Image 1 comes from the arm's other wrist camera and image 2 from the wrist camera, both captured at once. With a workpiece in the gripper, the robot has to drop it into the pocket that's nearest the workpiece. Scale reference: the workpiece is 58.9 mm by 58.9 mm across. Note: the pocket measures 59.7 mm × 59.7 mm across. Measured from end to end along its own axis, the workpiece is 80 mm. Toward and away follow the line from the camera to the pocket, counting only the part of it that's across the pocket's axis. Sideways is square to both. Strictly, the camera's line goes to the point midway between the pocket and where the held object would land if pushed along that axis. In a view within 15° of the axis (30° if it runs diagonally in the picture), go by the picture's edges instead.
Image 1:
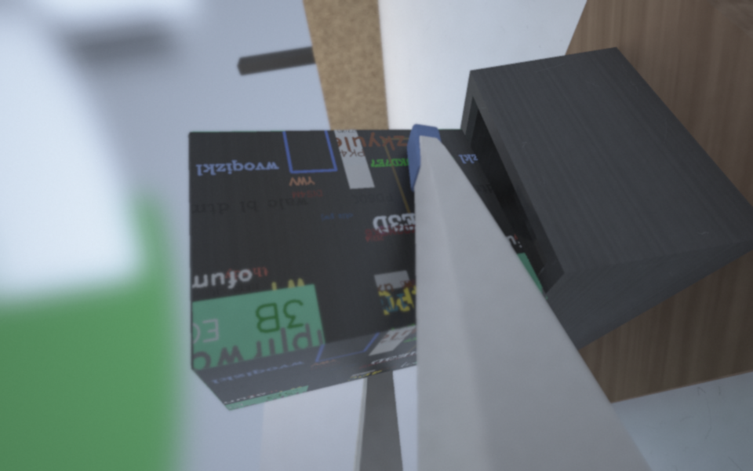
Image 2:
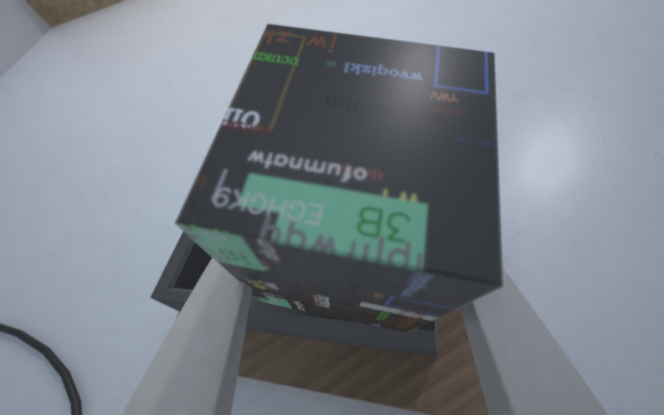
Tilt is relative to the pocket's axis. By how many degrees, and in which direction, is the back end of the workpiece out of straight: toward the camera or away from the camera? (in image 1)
18°, toward the camera

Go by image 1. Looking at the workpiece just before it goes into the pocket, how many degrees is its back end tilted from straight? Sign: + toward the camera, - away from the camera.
+18°

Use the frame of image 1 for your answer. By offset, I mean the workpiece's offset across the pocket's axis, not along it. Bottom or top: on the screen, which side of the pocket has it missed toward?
bottom

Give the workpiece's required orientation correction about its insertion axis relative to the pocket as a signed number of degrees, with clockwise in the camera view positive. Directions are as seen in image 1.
-2°

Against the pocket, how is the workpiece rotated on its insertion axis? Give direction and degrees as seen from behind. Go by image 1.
Clockwise 2°

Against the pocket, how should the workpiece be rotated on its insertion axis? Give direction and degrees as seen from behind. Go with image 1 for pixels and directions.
Anticlockwise 2°

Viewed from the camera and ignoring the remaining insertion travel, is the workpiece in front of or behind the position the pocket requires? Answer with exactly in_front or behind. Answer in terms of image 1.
in_front

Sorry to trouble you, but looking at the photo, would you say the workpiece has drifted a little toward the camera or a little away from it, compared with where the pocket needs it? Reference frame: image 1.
toward

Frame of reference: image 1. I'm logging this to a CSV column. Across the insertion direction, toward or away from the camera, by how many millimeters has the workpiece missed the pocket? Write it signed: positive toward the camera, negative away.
4.4

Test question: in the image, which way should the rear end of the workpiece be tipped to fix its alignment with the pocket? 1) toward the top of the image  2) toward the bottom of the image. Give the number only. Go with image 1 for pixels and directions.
2

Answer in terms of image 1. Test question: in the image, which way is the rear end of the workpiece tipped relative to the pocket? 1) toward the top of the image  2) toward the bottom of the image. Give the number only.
1

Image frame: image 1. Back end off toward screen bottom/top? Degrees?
Toward screen top, 2°

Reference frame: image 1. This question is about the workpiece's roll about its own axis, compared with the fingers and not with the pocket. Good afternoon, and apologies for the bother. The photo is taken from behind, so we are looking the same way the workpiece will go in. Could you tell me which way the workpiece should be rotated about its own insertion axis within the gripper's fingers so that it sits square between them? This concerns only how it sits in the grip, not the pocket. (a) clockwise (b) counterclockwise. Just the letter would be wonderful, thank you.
b

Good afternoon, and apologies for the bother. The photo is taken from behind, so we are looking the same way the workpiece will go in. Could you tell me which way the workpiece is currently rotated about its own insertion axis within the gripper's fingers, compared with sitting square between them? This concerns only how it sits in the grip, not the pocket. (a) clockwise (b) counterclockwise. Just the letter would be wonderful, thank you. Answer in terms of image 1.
a
